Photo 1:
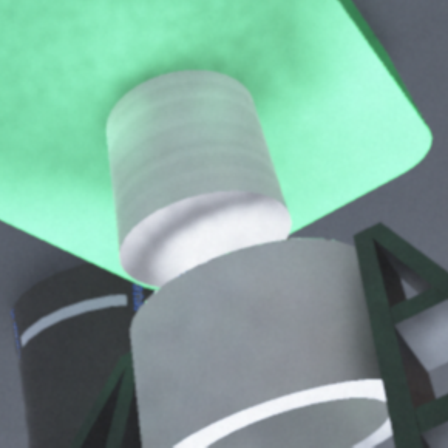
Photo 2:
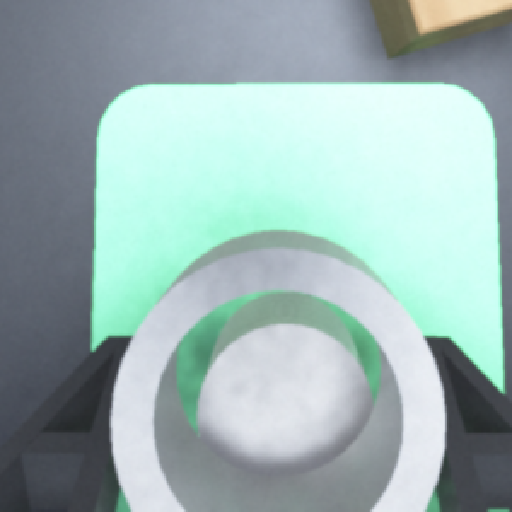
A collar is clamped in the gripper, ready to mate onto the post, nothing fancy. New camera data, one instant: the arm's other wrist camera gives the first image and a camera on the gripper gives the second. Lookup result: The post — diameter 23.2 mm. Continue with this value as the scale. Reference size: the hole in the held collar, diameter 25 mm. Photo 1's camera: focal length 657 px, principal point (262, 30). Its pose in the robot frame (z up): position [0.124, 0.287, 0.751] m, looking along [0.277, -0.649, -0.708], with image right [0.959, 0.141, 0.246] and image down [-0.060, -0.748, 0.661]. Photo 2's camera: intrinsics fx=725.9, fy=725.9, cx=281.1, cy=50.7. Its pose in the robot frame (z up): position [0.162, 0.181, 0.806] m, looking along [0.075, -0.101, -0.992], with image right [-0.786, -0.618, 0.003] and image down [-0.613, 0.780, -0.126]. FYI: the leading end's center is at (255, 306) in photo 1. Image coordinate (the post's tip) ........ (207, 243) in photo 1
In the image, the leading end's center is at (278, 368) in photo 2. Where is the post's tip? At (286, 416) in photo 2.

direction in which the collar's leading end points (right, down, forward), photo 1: [-0.25, -0.66, 0.71]
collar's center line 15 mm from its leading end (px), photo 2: (278, 413)
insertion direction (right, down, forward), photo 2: [0.00, 0.13, 0.99]
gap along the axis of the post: 7.0 mm
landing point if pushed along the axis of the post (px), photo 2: (278, 351)
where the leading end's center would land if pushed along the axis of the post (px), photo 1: (243, 259)

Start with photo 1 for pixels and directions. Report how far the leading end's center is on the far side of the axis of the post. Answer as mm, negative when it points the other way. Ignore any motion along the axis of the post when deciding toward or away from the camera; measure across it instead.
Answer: 6.9

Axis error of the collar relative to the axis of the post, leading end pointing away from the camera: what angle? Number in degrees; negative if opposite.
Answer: 0.0

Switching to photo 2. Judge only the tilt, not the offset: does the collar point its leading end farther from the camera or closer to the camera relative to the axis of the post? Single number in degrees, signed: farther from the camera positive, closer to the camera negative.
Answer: 0.0

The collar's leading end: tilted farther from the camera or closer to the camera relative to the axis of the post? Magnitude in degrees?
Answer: 0.0°
